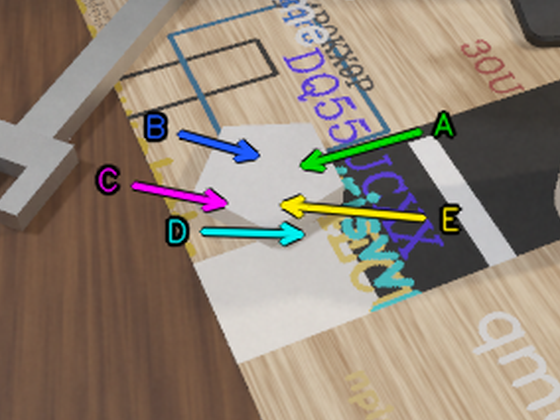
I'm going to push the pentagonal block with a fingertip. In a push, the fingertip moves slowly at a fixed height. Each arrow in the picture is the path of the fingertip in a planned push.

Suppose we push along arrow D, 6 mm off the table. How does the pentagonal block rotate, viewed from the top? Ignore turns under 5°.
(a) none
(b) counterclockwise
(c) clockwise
b

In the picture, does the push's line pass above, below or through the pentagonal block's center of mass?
Below it

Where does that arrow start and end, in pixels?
From (203, 231) to (299, 234)
